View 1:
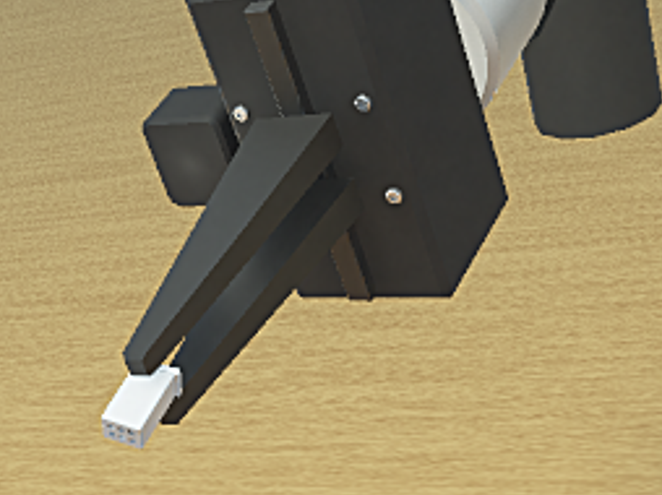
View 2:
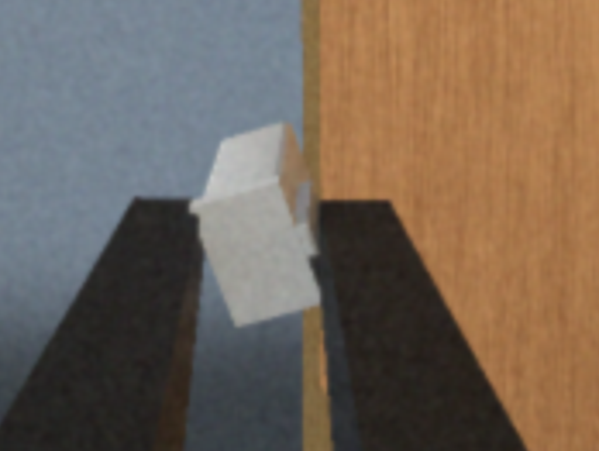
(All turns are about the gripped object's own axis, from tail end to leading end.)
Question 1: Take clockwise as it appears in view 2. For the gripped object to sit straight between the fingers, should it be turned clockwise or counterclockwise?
Clockwise

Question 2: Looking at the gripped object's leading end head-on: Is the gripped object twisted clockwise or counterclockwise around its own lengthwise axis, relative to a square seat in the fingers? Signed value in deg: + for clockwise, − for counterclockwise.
19.8
